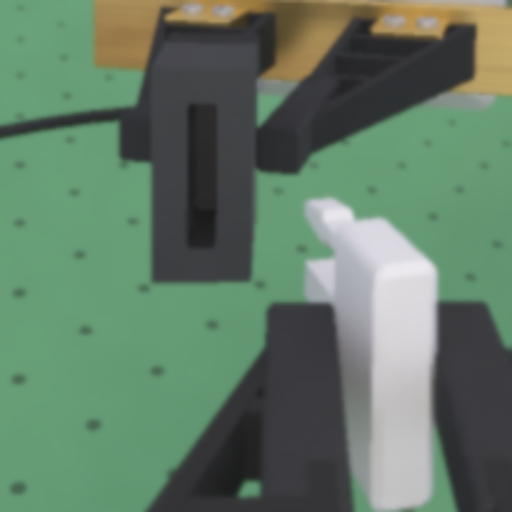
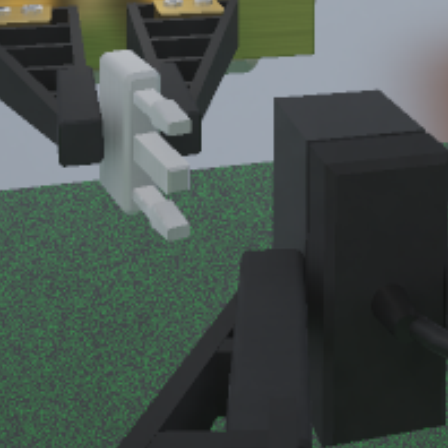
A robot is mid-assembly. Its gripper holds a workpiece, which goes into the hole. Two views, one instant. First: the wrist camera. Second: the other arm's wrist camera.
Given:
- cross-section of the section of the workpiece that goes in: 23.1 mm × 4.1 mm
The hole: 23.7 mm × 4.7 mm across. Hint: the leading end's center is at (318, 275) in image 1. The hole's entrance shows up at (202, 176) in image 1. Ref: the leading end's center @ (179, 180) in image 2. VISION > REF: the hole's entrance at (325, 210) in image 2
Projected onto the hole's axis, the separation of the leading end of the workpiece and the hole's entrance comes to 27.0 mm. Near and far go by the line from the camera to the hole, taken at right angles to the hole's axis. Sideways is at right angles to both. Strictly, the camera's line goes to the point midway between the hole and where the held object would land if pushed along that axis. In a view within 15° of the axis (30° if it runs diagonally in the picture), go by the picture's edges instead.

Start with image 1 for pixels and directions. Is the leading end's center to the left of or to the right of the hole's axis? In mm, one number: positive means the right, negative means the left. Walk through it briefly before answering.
Leading end at (318, 275), hole at (202, 176)
Gap along the axis ≈ 27.0 mm
Pushed straight in, it lands at (313, 202)
Its miss has a component of 113.3 px to the right
Scale that way ≈ 6.32 px/mm
Offset = 113.3 / 6.32 = 17.9 mm
So: 17.9

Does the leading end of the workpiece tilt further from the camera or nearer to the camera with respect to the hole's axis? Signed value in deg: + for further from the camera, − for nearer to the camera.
4

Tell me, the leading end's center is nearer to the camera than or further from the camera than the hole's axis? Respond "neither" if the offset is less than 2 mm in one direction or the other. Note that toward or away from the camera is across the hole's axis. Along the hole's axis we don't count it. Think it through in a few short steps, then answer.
Image 1: leading end at (318, 275), hole at (202, 176)
Image 2: leading end at (179, 180), hole at (325, 210)
Let g be the gap along the axis, d the offset away from image 1's camera, and s the offset to the right in image 1
s ≈ 17.9 mm
In image 1 it looks 9.6 mm out along the axis: 0.34 g + 0.93 d - 0.14 s = 9.6
In image 2 it looks 18.4 mm out along the axis: 0.48 g - 0.76 d + 0.44 s = 18.4
Solving: g = 26.9 mm, d = 3.2 mm
So: Further

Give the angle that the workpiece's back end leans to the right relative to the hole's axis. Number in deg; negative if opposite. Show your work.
Leading end at (318, 275)
30 mm back along its center line: (397, 379)
If it were straight, that would be at (327, 397)
The difference has a component of 69.2 px to the right
At about 9.27 px/mm, that's 69.2 / 9.27 = 7.5 mm
Its back end leans asin(7.5 / 30) = 14° that way, so its leading end points to the left
So: 14

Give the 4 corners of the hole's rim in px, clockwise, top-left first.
(187, 103), (217, 103), (216, 249), (186, 249)

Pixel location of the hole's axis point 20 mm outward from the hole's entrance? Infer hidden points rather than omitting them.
(190, 225)

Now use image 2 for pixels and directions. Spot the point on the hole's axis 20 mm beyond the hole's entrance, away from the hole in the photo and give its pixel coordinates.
(292, 161)

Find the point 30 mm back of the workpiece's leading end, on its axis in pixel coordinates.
(120, 121)

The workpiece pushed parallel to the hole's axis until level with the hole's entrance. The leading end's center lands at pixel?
(205, 252)

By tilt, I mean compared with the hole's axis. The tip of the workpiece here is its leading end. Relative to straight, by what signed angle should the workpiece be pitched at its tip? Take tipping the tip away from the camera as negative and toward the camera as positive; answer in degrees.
+9°

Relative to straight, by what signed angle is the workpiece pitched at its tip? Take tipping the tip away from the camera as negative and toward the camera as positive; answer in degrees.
-9°
